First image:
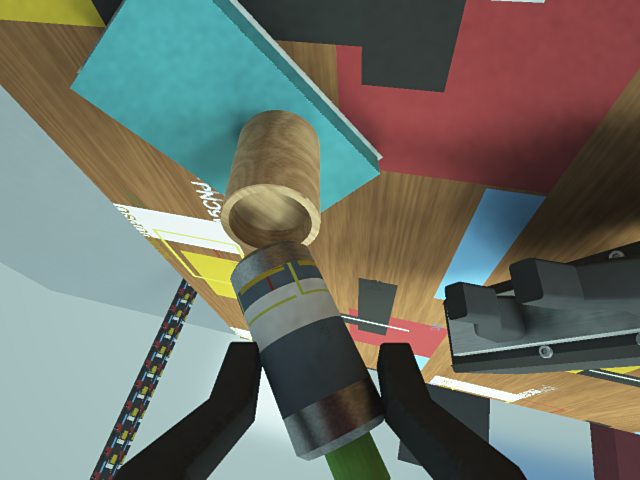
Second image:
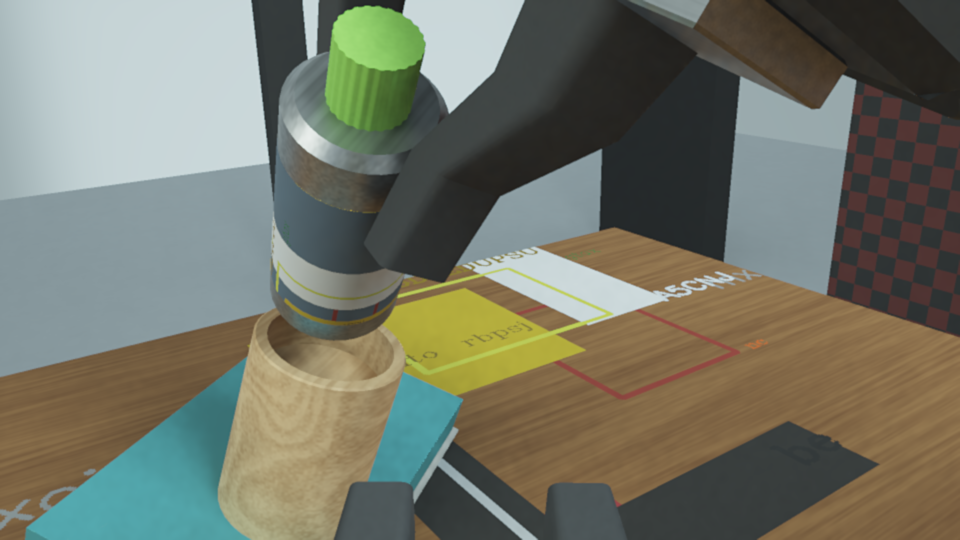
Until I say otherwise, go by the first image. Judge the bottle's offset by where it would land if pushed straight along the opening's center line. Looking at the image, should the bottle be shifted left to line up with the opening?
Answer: Yes
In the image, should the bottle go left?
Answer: Yes
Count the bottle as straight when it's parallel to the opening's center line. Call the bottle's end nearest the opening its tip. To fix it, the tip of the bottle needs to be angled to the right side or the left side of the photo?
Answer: It needs to be angled to the right side.
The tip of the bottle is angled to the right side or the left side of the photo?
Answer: It is angled to the left side.
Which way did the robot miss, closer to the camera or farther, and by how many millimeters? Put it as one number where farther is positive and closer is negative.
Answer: +3 mm
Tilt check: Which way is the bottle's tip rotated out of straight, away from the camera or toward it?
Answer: The tip is rotated 12.6° toward the camera.
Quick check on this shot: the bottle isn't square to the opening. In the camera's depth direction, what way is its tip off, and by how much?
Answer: Toward the camera, 12.6°
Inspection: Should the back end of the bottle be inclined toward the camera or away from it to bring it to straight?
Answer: The back end should be inclined 12.6° toward the camera.
